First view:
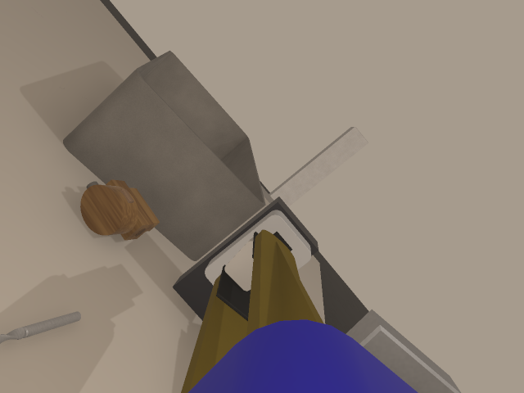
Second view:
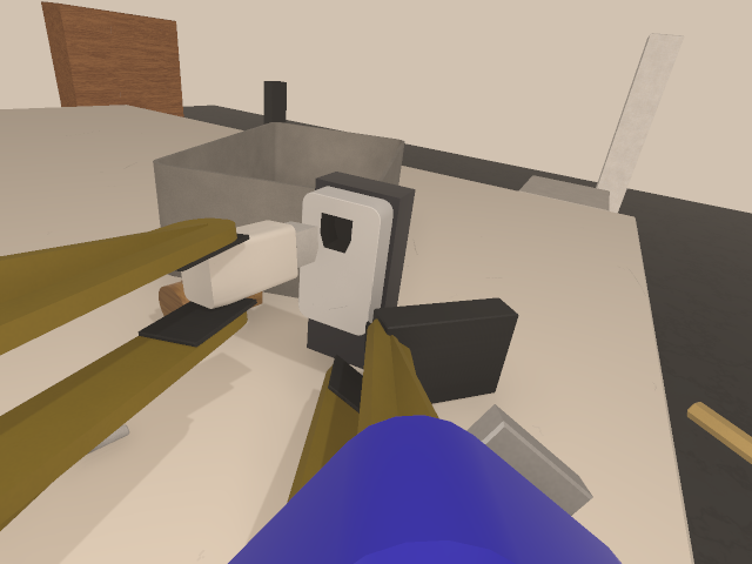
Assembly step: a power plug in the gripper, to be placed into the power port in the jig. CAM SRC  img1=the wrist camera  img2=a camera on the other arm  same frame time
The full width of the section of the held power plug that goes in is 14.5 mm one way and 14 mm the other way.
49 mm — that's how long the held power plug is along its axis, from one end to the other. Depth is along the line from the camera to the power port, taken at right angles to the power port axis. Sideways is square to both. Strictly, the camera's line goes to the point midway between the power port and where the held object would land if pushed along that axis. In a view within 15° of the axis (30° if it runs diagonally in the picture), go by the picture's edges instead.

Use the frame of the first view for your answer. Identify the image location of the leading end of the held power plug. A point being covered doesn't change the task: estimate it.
[267, 249]

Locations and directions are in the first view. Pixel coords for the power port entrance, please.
[275, 247]

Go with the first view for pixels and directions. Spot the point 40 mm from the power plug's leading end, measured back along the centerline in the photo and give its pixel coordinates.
[252, 262]

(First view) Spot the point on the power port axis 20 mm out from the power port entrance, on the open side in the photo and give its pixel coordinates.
[273, 259]

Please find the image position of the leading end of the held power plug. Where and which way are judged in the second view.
[305, 241]

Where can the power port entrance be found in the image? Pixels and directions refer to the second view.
[335, 233]

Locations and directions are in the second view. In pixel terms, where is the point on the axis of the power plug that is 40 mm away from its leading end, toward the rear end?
[219, 268]

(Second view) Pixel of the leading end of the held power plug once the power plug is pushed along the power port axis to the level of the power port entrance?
[324, 231]

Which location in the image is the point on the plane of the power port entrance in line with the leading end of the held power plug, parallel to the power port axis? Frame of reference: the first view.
[269, 241]

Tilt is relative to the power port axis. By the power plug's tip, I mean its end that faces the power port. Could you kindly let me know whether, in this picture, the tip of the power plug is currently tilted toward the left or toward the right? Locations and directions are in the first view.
The tip is tilted toward the right.

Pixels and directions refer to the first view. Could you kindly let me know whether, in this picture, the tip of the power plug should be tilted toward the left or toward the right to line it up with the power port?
The tip should be tilted toward the left.

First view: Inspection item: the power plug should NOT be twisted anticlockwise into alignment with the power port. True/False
True

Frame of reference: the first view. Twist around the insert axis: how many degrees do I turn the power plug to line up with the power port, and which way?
8°, clockwise

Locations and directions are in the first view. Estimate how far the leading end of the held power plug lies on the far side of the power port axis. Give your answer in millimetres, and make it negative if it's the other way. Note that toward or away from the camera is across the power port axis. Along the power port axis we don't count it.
-3.2

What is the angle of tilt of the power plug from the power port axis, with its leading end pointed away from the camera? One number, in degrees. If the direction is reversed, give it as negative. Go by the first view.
+8

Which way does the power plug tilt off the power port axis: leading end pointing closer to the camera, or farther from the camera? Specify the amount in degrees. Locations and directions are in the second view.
Closer, 7°

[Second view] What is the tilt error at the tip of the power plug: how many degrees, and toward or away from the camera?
7° toward the camera
